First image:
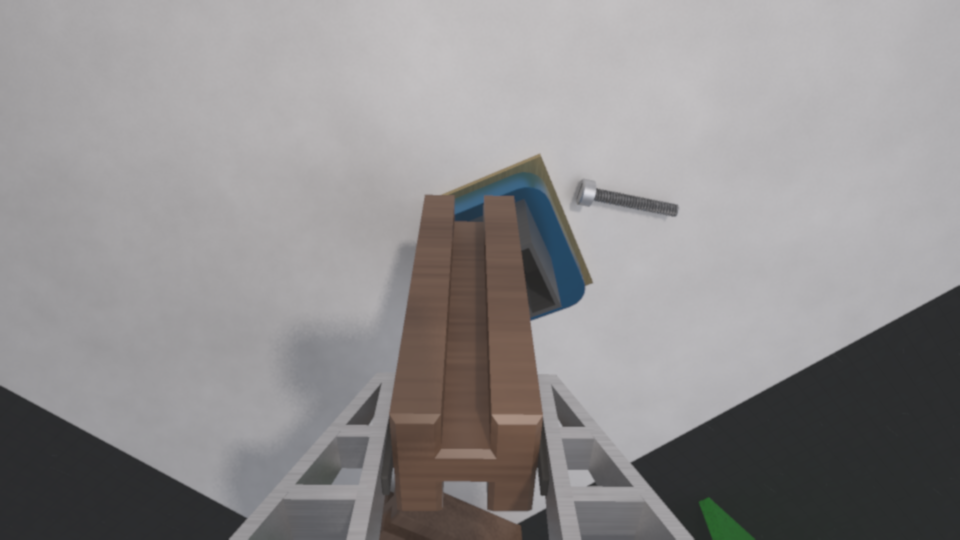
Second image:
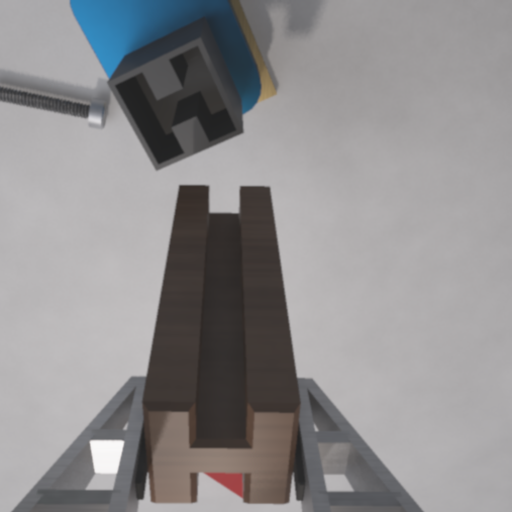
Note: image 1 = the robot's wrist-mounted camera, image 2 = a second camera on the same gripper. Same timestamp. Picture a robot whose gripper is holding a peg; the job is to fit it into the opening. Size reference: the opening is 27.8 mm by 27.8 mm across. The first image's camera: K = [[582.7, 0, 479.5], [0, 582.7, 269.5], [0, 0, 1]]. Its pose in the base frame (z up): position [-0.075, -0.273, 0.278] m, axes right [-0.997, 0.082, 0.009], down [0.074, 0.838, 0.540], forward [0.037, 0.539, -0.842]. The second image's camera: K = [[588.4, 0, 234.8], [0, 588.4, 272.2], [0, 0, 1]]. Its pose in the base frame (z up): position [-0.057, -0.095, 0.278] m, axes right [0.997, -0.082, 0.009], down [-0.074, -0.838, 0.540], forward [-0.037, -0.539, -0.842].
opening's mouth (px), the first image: (508, 290)
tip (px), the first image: (468, 232)
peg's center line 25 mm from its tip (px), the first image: (468, 274)
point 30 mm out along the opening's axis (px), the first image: (512, 341)
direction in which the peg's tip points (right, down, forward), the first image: [-0.01, -0.54, 0.84]
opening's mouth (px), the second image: (176, 108)
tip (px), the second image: (224, 223)
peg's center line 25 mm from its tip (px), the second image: (223, 265)
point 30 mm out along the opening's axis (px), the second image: (168, 143)
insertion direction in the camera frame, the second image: [-0.01, -0.54, 0.84]
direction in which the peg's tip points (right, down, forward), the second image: [-0.01, -0.54, 0.84]
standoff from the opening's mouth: 14.1 mm
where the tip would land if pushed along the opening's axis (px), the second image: (224, 204)
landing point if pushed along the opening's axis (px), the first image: (469, 212)

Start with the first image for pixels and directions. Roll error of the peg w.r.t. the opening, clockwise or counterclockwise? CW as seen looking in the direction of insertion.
clockwise

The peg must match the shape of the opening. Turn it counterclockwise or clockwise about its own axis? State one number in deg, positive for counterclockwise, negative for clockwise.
25

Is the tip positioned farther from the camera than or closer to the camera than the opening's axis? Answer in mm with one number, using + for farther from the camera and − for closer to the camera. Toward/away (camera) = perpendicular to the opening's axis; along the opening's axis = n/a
-33.1

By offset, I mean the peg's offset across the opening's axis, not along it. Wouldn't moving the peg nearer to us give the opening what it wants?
No

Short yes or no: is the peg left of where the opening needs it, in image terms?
Yes

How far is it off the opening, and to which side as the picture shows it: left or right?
12.7 mm to the left

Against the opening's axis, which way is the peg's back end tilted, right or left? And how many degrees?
0°
